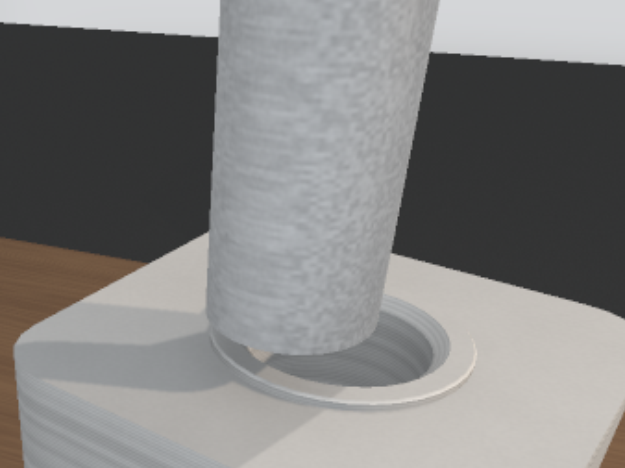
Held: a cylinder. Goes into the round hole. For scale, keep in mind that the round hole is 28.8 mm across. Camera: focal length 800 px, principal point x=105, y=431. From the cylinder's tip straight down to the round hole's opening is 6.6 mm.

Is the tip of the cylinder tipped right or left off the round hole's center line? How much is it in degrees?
1° right
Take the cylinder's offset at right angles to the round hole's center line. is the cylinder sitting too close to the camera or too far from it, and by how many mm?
too close to the camera, 8.6 mm
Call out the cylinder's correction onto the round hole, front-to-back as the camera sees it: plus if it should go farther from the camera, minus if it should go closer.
+8.6 mm
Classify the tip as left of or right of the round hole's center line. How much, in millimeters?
7.5 mm left
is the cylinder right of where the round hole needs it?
no
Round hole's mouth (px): x=339, y=330
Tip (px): x=290, y=311
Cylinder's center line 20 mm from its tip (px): x=306, y=174
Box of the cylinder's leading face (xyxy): [205, 274, 377, 355]
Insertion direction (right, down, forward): [0.01, 0.81, 0.59]
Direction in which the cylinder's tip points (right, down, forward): [0.03, 0.80, 0.60]
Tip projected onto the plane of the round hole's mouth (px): x=284, y=350
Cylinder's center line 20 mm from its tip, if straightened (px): x=308, y=173
